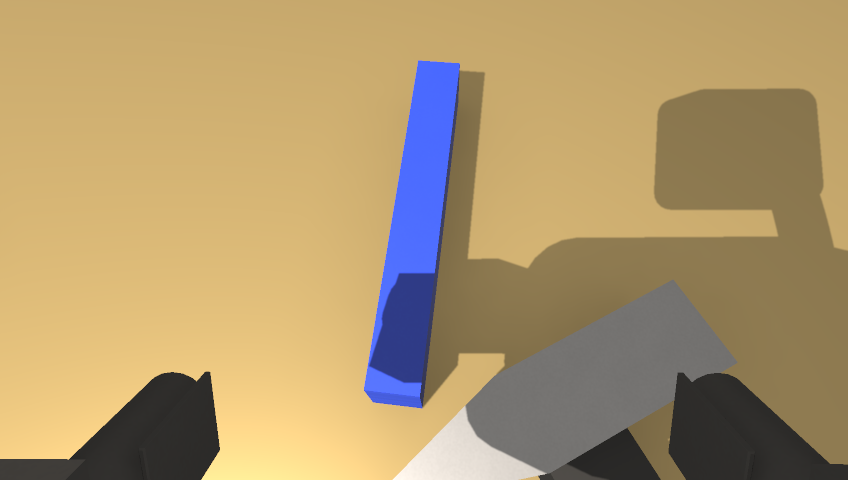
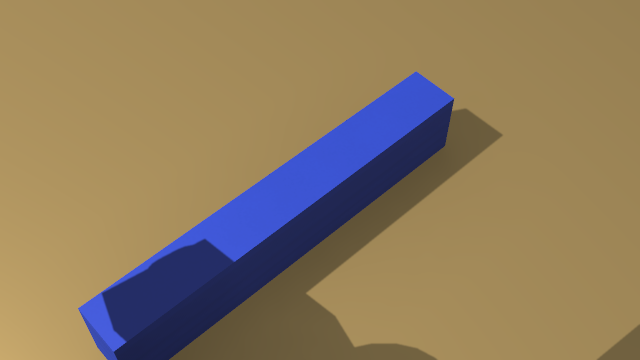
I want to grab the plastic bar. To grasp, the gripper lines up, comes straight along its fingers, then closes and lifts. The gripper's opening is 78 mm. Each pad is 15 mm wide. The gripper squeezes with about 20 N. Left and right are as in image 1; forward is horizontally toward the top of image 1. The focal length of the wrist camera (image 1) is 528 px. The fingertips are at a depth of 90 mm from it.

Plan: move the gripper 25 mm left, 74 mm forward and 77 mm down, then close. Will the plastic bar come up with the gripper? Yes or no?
Yes

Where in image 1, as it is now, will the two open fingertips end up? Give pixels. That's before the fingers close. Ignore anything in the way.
(263, 231) and (477, 229)

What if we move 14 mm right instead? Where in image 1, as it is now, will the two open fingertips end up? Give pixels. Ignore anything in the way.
(297, 410) and (758, 412)

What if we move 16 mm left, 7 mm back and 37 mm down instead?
(204, 463) and (543, 466)

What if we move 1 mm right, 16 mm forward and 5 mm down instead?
(243, 327) and (650, 326)

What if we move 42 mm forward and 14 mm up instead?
(225, 159) and (655, 155)

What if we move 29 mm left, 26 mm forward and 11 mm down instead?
(122, 291) and (487, 289)

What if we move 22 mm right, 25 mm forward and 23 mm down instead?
(365, 311) and (705, 310)

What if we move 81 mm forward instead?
(273, 58) and (602, 52)
